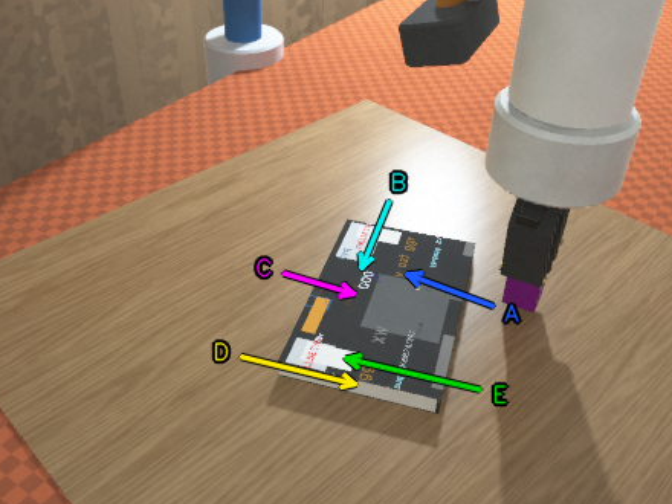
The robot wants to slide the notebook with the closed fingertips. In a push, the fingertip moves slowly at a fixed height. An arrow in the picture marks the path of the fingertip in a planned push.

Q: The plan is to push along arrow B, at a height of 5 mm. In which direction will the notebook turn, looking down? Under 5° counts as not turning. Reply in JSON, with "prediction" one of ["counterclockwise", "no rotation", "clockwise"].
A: {"prediction": "counterclockwise"}
